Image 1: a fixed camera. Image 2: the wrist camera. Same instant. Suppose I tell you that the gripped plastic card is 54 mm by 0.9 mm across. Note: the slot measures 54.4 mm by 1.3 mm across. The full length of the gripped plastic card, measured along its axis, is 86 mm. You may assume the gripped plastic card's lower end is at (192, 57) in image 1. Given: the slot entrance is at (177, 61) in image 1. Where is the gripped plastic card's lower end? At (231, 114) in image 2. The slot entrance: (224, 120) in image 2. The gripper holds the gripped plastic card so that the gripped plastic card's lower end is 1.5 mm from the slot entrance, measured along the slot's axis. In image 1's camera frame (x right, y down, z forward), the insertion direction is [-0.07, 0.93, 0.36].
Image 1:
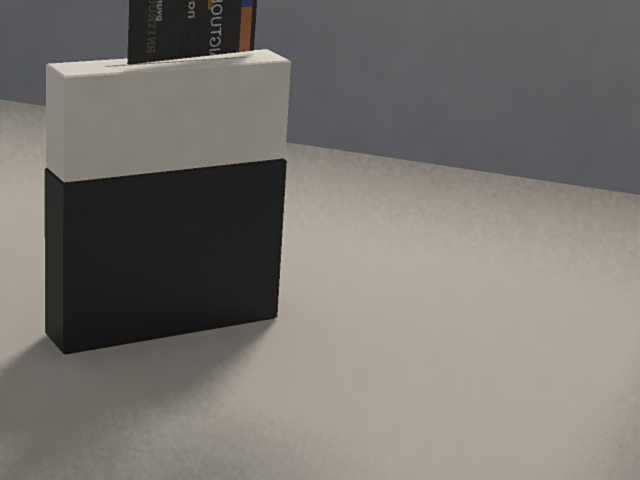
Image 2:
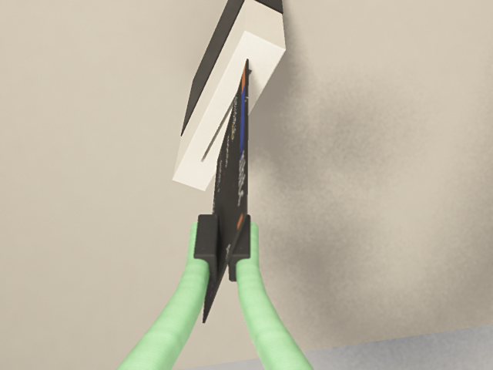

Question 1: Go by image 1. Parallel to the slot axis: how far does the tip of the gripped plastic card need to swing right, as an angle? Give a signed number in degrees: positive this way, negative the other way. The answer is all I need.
1

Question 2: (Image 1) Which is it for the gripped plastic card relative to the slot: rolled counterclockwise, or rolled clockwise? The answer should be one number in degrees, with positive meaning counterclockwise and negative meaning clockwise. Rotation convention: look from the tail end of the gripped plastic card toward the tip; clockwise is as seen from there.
10

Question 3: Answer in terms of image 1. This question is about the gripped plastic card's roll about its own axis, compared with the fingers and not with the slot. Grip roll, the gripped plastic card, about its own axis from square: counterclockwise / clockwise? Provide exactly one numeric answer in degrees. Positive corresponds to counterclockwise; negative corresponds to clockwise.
-15

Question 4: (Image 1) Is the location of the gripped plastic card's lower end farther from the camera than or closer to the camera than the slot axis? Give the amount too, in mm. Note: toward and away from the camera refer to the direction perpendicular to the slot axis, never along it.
Farther, 1.0 mm

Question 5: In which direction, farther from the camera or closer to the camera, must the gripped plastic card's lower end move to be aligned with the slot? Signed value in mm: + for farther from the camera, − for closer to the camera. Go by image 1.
-1.0

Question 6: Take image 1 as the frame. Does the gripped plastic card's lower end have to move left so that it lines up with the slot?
Yes

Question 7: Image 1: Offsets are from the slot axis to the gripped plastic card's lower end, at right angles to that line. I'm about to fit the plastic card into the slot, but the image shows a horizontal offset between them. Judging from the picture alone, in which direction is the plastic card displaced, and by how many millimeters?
Right, 5.4 mm.
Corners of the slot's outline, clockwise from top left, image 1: (106, 65), (242, 56), (244, 57), (108, 66)
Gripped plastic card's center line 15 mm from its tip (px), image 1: (194, 15)
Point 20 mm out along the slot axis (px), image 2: (221, 147)
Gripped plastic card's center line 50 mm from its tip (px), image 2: (226, 191)
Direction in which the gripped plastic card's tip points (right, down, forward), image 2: [0.00, -0.67, 0.75]
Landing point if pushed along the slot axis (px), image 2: (231, 112)
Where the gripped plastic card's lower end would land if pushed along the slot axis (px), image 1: (192, 61)
